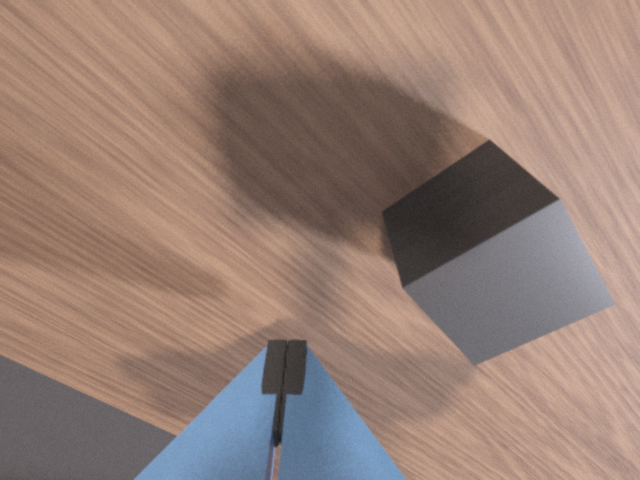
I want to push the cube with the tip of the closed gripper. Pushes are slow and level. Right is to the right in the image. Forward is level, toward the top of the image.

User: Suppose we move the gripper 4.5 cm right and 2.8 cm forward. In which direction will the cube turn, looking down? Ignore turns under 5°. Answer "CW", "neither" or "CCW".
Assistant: CCW

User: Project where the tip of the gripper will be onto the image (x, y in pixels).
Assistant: (464, 275)

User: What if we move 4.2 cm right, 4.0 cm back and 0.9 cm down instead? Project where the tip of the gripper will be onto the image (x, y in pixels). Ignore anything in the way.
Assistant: (409, 401)
